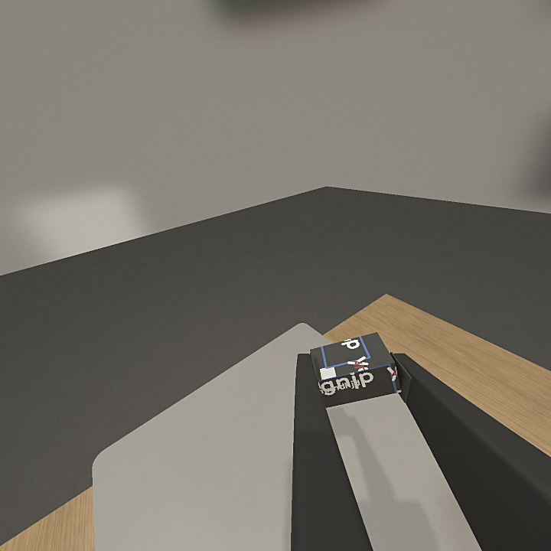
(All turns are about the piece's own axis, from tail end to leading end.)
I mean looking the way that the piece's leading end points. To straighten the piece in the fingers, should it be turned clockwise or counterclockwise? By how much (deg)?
clockwise, 20°

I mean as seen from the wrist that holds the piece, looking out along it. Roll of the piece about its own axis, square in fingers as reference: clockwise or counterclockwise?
counterclockwise
